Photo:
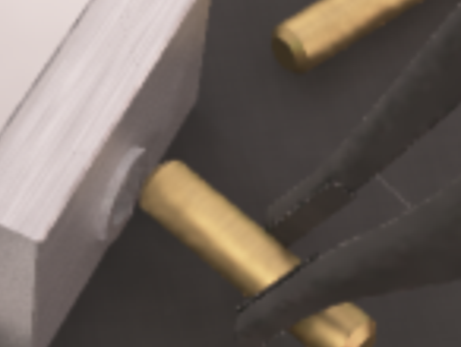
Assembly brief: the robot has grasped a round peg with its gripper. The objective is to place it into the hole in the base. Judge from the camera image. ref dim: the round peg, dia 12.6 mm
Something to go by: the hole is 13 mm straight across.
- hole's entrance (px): [127, 196]
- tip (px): [155, 179]
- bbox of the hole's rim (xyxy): [113, 167, 140, 225]
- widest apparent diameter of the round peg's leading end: 41 px
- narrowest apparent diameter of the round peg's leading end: 16 px
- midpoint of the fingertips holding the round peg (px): [257, 280]
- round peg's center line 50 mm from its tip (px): [336, 331]
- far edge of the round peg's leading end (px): [161, 183]
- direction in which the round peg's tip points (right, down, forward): [-0.71, -0.50, 0.50]
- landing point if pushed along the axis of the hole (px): [138, 172]

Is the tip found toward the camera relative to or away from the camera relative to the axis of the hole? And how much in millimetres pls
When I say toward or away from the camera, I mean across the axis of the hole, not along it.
Hard to tell from this view: somewhere between 4 mm toward and 10 mm away. A closer look or another angle would help.

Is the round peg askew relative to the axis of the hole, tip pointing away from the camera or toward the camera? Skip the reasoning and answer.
away

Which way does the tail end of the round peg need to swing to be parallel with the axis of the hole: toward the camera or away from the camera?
away
